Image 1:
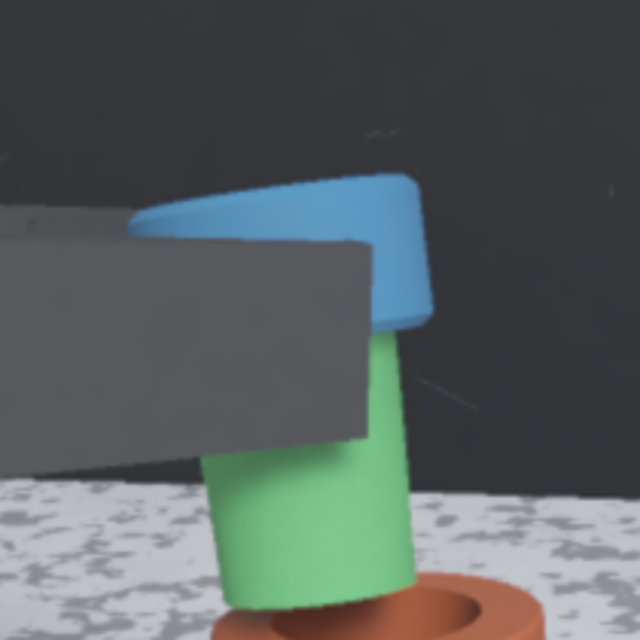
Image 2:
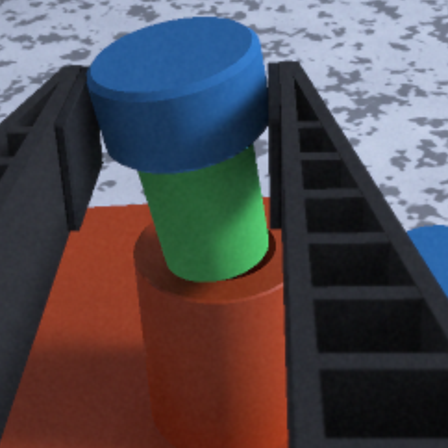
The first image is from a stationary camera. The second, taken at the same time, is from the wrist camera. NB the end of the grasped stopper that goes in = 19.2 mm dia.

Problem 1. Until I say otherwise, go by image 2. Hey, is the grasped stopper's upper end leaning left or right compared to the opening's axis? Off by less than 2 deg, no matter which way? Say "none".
left
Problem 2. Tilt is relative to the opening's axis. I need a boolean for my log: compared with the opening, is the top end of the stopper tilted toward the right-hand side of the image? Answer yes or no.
no
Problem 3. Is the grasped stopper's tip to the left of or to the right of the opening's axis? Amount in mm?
0.6 mm left
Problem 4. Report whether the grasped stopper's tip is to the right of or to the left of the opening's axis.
left
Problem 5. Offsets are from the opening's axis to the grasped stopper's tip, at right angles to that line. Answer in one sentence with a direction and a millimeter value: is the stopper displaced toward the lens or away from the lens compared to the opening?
It is displaced 5.1 mm toward the lens.
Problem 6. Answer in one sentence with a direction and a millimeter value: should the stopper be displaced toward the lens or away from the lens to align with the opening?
It should be displaced 5.1 mm away from the lens.
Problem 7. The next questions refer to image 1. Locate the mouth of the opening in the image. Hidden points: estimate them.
x=375, y=615
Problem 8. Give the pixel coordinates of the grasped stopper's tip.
x=319, y=591
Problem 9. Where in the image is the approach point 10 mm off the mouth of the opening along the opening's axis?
x=367, y=513
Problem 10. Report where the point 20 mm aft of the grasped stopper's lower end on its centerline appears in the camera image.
x=293, y=379
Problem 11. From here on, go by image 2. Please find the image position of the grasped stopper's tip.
x=216, y=248
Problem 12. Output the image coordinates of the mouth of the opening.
x=220, y=245
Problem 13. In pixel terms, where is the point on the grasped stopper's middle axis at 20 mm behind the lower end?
x=193, y=149
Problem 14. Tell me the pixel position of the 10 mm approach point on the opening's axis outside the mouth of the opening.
x=218, y=199
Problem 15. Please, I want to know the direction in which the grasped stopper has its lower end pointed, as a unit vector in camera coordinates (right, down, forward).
[0.19, 0.80, 0.57]
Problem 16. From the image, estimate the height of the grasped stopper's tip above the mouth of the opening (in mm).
3.2
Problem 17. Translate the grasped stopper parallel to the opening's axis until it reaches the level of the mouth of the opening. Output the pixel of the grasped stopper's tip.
x=217, y=263
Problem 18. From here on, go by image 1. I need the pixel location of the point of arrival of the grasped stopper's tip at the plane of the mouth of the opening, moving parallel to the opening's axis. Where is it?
x=322, y=623
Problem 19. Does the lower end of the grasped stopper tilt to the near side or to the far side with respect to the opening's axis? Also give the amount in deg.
8 deg to the near side
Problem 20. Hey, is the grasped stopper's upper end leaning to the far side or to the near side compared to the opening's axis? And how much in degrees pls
8 deg to the far side
